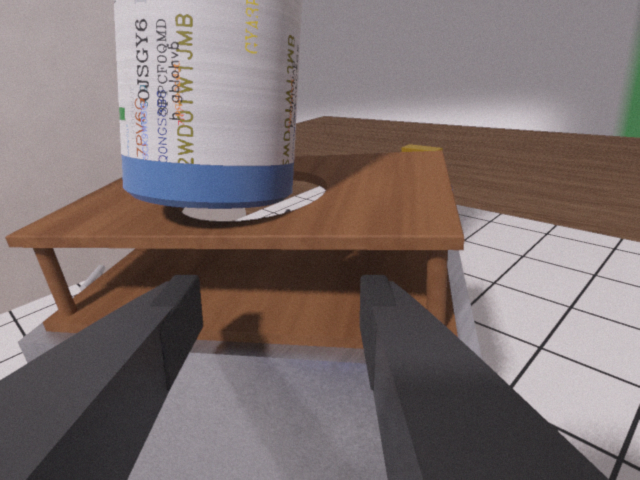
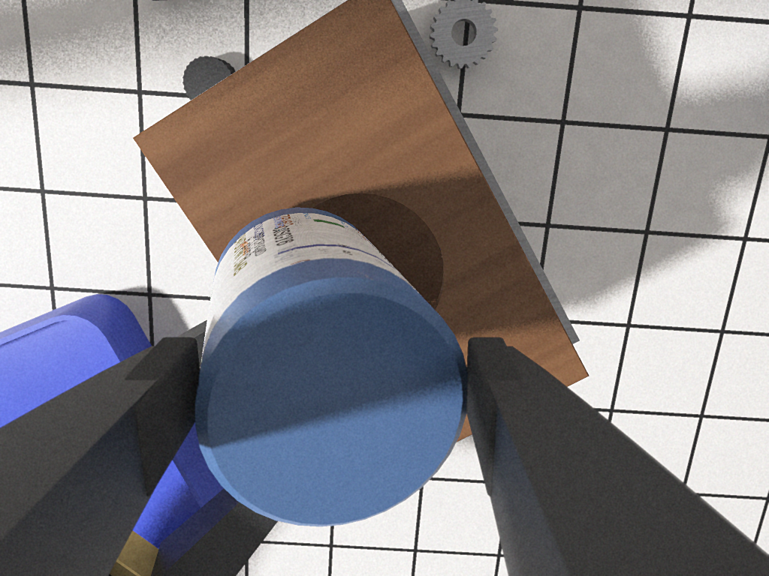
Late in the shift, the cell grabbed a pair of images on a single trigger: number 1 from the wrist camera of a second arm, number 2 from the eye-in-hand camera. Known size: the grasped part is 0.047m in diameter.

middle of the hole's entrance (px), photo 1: (253, 191)
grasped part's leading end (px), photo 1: (211, 194)
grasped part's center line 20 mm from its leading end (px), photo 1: (211, 123)
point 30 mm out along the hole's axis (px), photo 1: (238, 96)
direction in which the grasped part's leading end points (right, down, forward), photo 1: [-0.07, 0.97, 0.25]
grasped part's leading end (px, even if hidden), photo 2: (299, 288)
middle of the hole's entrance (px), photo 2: (361, 276)
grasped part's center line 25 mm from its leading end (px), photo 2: (309, 318)
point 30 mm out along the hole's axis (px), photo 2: (356, 310)
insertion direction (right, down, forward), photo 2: [0.00, -0.29, 0.96]
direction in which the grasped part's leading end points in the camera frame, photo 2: [-0.23, -0.28, 0.93]
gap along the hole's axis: 5.2 mm
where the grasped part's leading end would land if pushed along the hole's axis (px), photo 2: (302, 283)
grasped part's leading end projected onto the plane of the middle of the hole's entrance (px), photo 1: (215, 210)

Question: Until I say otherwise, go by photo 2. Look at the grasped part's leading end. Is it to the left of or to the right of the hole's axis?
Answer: left

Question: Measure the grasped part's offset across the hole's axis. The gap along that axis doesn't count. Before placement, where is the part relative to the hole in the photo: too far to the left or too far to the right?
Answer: It's too far to the left.

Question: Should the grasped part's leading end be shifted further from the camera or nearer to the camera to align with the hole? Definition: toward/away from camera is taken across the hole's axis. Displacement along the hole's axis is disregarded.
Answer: nearer

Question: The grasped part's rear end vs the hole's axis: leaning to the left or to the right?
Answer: right
